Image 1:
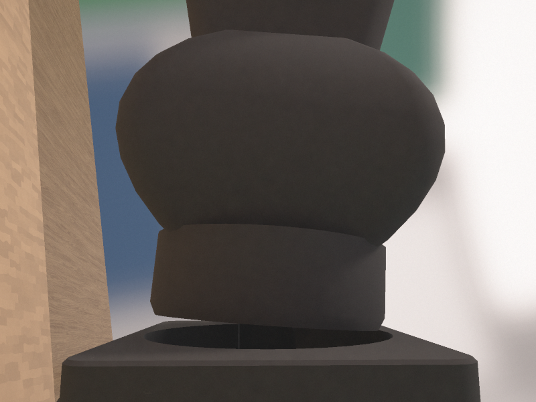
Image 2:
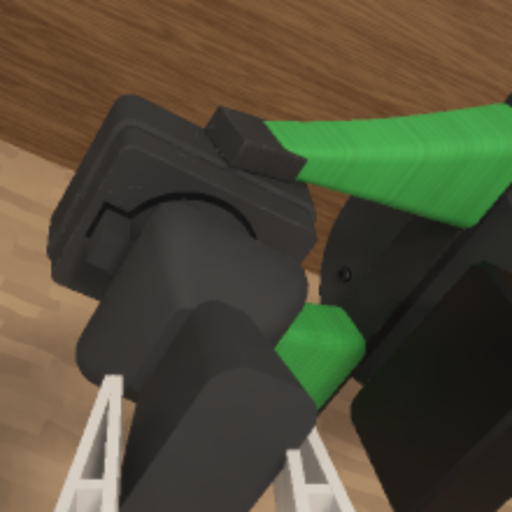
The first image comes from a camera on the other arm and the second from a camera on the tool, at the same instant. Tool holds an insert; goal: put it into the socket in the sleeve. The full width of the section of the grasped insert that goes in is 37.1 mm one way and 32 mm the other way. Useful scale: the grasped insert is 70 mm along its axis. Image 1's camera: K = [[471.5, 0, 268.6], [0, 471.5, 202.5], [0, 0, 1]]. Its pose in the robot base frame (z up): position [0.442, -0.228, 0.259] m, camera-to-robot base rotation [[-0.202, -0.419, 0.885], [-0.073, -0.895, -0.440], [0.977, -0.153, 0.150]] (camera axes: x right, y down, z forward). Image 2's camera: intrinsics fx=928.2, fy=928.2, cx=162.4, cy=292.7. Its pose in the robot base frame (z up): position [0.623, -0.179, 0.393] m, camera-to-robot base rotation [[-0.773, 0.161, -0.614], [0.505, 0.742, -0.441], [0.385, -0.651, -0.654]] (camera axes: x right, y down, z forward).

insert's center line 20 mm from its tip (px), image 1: (275, 182)
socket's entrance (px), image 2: (183, 258)

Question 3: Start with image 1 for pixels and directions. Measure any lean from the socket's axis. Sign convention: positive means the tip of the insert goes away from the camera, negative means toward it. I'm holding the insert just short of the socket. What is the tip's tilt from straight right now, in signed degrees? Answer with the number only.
-3

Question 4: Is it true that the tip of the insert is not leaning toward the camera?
No
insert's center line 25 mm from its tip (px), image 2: (190, 323)
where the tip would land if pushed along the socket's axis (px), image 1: (266, 333)
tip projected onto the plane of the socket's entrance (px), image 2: (182, 259)
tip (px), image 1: (266, 321)
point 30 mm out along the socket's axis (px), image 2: (192, 342)
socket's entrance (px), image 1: (268, 333)
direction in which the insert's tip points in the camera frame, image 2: [-0.03, -0.50, 0.86]

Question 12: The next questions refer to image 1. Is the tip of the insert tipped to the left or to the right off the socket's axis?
left

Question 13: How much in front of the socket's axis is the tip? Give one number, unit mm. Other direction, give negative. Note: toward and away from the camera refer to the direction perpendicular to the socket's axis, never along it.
0.0

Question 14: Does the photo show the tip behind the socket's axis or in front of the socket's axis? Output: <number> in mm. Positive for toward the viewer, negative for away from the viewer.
0.0
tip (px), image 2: (183, 263)

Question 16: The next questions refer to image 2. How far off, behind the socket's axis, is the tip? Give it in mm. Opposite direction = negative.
0.2

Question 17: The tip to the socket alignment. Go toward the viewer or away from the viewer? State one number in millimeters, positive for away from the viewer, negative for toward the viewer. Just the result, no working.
-0.2
